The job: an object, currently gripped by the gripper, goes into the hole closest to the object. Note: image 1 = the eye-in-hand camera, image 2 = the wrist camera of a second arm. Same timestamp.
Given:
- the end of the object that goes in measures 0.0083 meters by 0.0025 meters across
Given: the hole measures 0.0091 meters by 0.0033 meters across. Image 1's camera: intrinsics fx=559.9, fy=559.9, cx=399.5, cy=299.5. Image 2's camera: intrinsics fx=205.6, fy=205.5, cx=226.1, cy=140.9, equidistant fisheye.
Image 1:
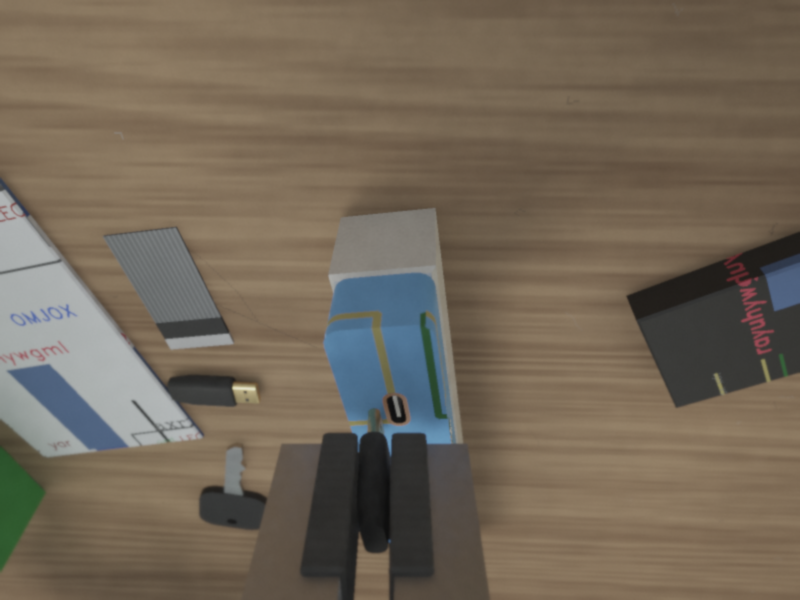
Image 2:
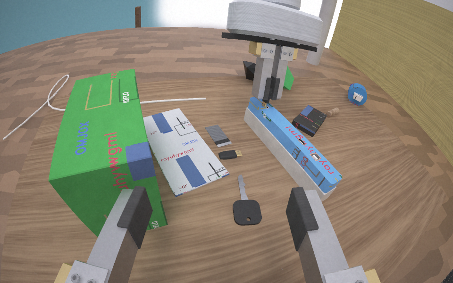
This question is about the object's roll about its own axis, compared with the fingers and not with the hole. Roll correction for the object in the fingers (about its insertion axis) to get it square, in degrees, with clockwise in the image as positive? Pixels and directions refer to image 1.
7°
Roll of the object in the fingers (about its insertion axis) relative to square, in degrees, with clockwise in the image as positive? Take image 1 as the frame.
-7°
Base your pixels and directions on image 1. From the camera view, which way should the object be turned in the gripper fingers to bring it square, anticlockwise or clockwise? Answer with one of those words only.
clockwise
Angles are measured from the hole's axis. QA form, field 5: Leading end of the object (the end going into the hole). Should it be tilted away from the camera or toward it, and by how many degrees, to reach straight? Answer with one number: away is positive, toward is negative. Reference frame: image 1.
-5°
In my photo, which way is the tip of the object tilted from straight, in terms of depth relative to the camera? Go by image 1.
Away from the camera
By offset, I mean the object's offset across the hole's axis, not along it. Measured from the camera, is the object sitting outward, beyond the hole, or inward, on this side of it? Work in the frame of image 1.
Outward
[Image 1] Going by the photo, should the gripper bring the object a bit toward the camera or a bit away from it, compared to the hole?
A bit toward the camera, 2.7 mm.
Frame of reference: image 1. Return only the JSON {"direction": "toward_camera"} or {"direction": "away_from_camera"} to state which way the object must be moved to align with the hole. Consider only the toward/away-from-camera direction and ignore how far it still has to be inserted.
{"direction": "toward_camera"}
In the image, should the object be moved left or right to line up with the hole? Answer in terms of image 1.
Right
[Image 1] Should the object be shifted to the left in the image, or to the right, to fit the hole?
It should be shifted to the right.
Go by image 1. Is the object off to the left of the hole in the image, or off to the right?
It's off to the left.
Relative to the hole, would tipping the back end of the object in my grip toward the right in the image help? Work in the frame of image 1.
No
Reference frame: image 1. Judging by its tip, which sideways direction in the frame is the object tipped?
Left
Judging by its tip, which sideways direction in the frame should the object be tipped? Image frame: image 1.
Right
